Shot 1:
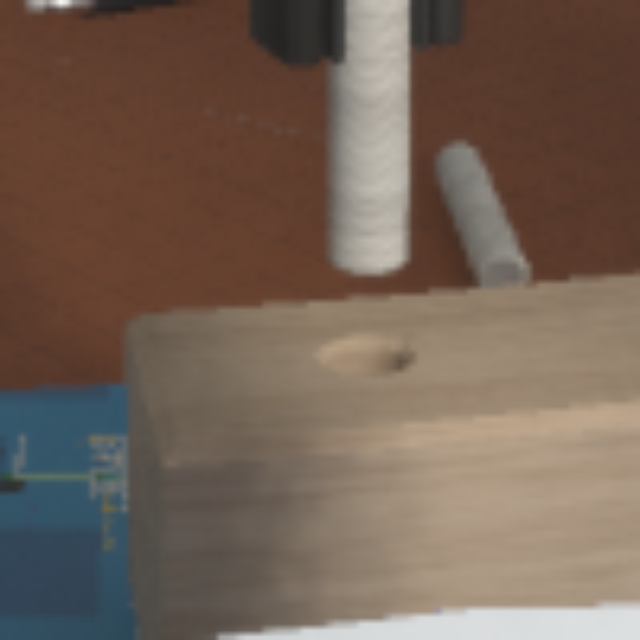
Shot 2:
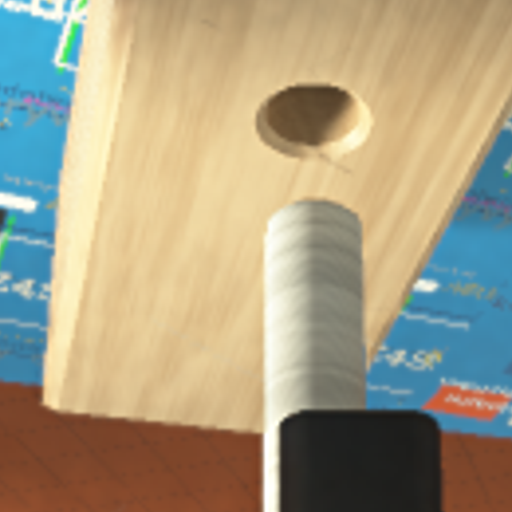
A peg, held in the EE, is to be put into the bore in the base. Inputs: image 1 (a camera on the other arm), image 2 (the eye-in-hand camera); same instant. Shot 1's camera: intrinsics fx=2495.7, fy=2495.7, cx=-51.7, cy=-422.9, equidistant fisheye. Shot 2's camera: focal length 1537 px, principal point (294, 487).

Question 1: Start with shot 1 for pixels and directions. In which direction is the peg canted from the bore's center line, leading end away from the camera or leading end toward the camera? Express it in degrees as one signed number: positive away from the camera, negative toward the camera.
0.0
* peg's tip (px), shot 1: (367, 265)
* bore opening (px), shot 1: (366, 355)
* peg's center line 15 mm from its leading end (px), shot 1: (369, 126)
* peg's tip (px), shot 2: (314, 220)
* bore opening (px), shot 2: (313, 123)
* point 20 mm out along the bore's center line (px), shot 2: (314, 321)
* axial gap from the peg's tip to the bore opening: 10.1 mm
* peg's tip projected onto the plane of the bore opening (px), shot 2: (314, 123)
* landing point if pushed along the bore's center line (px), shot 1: (366, 355)
